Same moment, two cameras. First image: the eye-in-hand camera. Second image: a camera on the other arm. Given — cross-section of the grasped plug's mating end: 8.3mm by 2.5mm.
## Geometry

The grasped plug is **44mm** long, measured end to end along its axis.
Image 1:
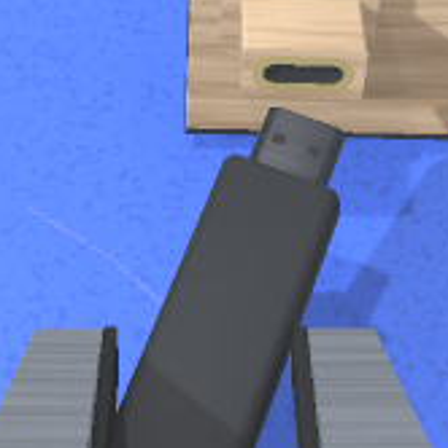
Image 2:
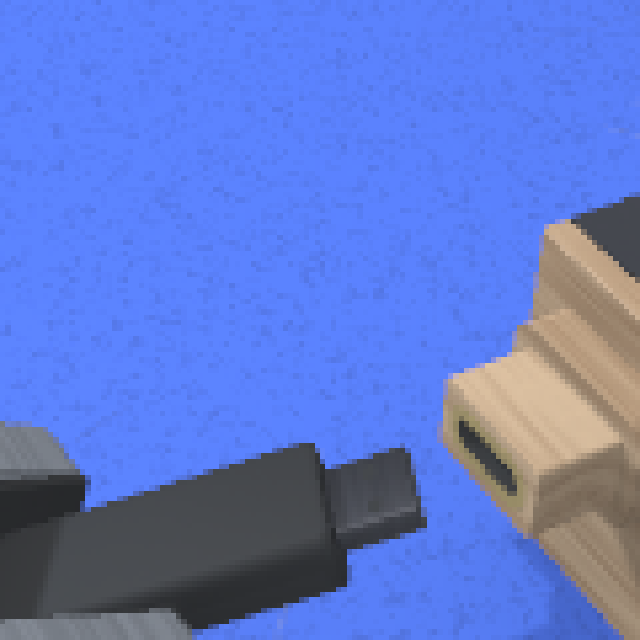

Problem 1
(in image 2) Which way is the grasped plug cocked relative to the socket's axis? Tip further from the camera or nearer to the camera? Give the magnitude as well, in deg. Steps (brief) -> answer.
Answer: If it were straight, the grasped plug would be seen about 65° from end-on
It's seen about 94° from end-on
Its tail end leans 94 - 65 = 29° further from the camera, so its tip points nearer to the camera
Answer: 29 degrees nearer
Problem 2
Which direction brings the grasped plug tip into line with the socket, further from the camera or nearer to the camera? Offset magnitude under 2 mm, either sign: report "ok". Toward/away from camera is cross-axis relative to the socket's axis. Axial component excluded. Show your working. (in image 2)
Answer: Image 2: tip at (416, 485), socket at (487, 457)
Image 1: tip at (308, 121), socket at (303, 74)
Let g be the gap along the axis, d the offset away from image 2's camera, and s the offset downward in image 2
s ≈ 0.1 mm
In image 2 it looks 5.9 mm out along the axis: 0.89 g + 0.45 d = 5.9
In image 1 it looks 0.1 mm across the axis (right is positive): -0.74 d + 0.68 s = 0.1
Solving: g = 6.7 mm, d = 0.0 mm
Answer: ok
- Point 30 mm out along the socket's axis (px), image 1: (323, 321)
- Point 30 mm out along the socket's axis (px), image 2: (146, 590)
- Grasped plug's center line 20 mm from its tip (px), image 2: (176, 558)
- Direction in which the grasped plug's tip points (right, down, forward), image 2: [0.94, -0.29, -0.16]
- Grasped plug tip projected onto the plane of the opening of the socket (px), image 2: (487, 458)
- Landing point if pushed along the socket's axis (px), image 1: (304, 74)
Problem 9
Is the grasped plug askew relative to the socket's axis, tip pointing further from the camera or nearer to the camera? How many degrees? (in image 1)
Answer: 17 degrees nearer
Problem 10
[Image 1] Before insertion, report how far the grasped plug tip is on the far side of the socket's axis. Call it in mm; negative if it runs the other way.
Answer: 0.0
